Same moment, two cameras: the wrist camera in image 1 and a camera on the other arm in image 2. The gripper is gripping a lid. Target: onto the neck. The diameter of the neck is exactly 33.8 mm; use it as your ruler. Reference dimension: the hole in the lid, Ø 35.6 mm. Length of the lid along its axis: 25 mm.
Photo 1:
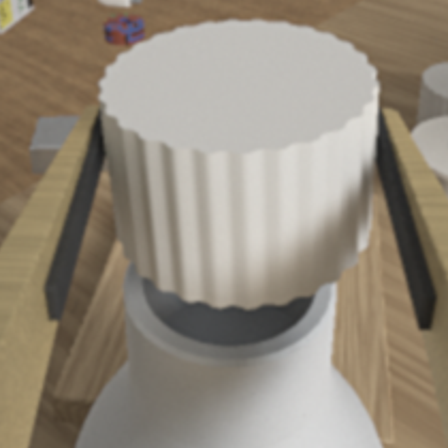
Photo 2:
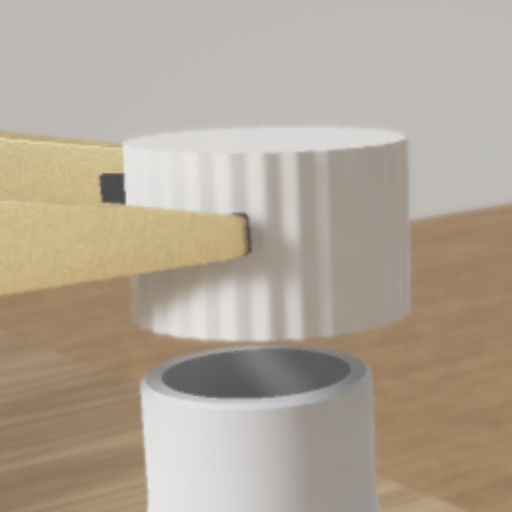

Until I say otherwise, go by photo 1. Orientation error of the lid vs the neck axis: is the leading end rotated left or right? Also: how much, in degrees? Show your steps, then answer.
Leading end at (242, 213)
20 mm back along its center line: (238, 103)
If it were straight, that would be at (243, 104)
The difference has a component of 5.7 px left
At about 6.82 px/mm, that's 5.7 / 6.82 = 0.8 mm
Its rear end leans asin(0.8 / 20) = 2° that way, so its leading end points right
=> 2 degrees right
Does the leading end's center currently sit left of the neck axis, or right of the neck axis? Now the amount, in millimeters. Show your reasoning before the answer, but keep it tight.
Leading end at (242, 213), neck at (229, 276)
Gap along the axis ≈ 9.6 mm
Pushed straight on, it lands at (242, 261)
Its miss has a component of 12.7 px right
Scale that way ≈ 6.2 px/mm
Offset = 12.7 / 6.2 = 2.0 mm
=> 2.0 mm right
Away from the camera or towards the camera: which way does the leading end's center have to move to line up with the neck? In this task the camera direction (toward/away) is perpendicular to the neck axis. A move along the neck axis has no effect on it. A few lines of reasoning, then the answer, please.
Photo 1: leading end at (242, 213), neck at (229, 276)
Photo 2: leading end at (272, 312), neck at (256, 372)
Let g be the gap along the axis, d the offset away from photo 1's camera, and s the offset to the right in photo 1
s ≈ 2.0 mm
In photo 1 it looks 9.4 mm out along the axis: 0.73 g + 0.68 d - 0.01 s = 9.4
In photo 2 it looks 8.5 mm out along the axis: 0.97 g - 0.08 d - 0.25 s = 8.5
Solving: g = 9.6 mm, d = 3.6 mm
=> towards
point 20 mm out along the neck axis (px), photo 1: (229, 172)
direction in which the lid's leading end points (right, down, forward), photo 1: [0.05, 0.91, 0.42]
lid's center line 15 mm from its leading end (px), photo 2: (268, 207)
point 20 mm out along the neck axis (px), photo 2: (249, 237)
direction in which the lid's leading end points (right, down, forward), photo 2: [0.02, 0.97, 0.24]
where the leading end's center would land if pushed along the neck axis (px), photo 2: (275, 377)
